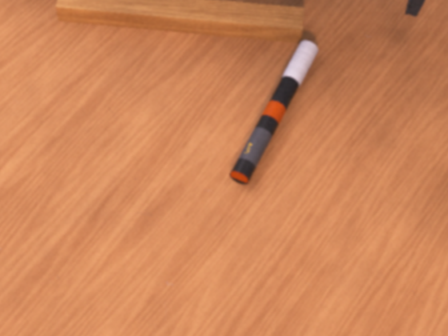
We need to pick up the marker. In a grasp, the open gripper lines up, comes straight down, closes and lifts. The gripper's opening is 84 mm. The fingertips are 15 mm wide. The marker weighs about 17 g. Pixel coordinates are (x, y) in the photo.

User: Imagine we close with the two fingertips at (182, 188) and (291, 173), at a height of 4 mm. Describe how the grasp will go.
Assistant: It slips out as the fingers close.
